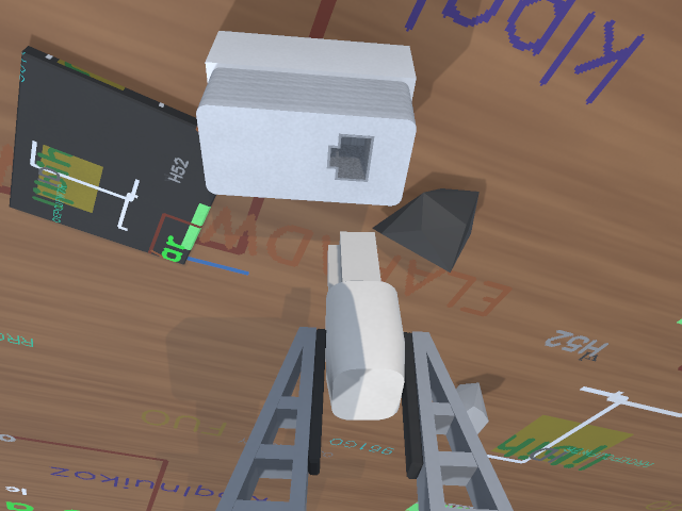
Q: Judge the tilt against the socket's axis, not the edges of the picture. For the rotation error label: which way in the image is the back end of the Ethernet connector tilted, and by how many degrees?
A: Right, 2°

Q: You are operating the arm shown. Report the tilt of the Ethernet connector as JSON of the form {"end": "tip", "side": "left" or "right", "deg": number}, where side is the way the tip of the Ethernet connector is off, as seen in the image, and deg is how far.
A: {"end": "tip", "side": "left", "deg": 2}

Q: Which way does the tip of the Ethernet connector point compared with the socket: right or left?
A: Left

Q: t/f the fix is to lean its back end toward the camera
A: false

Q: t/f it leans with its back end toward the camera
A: true
